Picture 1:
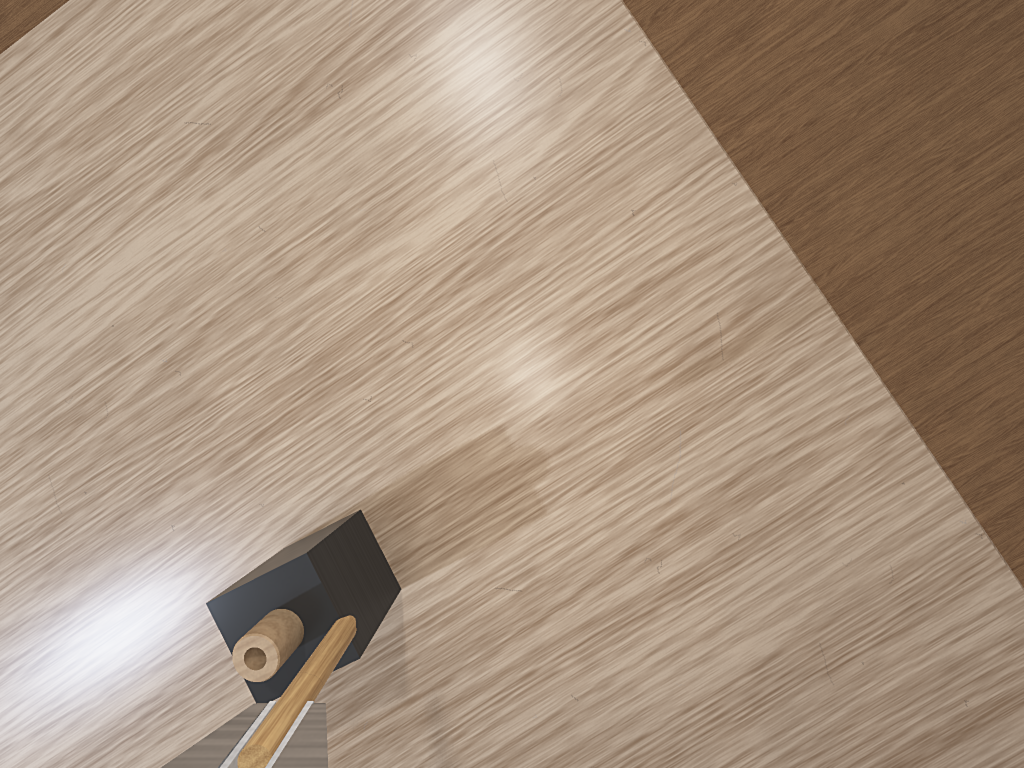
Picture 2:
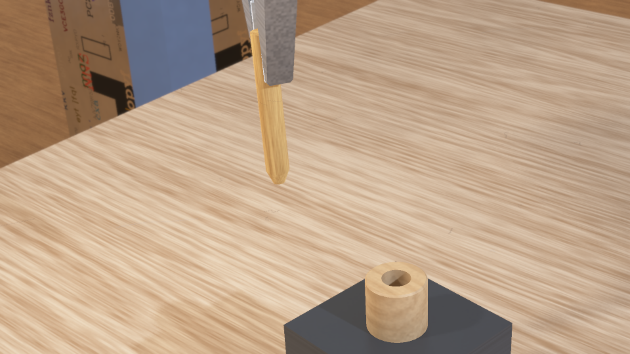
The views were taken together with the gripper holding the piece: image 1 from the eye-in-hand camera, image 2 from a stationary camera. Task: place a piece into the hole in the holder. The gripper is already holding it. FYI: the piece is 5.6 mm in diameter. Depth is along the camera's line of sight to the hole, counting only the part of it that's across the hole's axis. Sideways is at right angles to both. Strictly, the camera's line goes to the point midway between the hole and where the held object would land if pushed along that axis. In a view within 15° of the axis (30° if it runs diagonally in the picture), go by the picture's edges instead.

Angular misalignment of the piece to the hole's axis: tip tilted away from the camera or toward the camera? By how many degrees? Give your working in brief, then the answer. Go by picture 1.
If it were straight, the piece would be seen about 38° from end-on
It's seen about 35° from end-on
Its back end leans 38 - 35 = 3° toward the camera, so its tip points away from the camera
=> 3 degrees away
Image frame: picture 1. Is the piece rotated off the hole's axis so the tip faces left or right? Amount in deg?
1 degree left
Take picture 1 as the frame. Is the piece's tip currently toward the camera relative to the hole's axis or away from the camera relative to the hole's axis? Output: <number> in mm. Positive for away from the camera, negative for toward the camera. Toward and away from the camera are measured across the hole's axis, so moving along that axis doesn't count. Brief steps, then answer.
Picture 1: tip at [350, 621], hole at [255, 658]
Picture 2: tip at [279, 181], hole at [396, 278]
Let g be the gap along the axis, d the offset away from picture 1's camera, and s the offset to the right in picture 1
s ≈ 12.2 mm
In picture 1 it looks -16.8 mm out along the axis: 0.71 g + 0.7 d - 0.04 s = -16.8
In picture 2 it looks 22.8 mm out along the axis: 0.83 g - 0.22 d + 0.52 s = 22.8
Solving: g = 10.8 mm, d = -34.2 mm
=> -34.2
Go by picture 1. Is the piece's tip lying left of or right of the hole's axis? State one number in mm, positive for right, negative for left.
12.2
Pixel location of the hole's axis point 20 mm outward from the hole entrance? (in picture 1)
[195, 720]
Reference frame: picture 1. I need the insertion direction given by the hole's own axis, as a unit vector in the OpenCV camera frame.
[0.05, -0.02, 1.00]
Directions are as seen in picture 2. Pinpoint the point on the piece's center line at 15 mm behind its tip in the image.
[272, 123]
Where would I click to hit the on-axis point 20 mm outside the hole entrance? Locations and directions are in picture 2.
[394, 198]
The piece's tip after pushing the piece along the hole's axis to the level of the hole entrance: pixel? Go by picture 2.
[282, 221]
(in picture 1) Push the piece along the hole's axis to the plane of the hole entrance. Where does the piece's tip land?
[367, 596]
